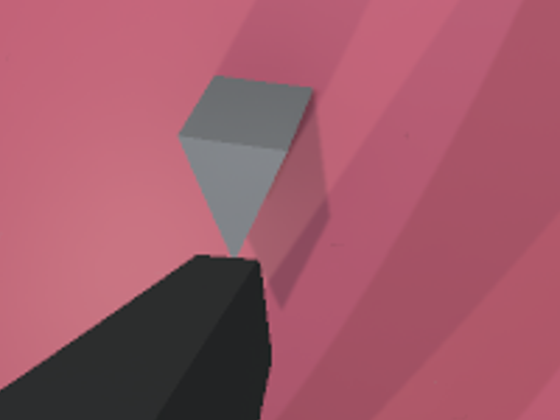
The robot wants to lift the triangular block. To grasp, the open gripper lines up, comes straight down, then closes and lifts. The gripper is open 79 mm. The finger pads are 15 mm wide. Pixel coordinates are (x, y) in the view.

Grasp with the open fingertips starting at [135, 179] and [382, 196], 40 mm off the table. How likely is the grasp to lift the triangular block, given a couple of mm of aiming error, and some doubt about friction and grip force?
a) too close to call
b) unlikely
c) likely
a
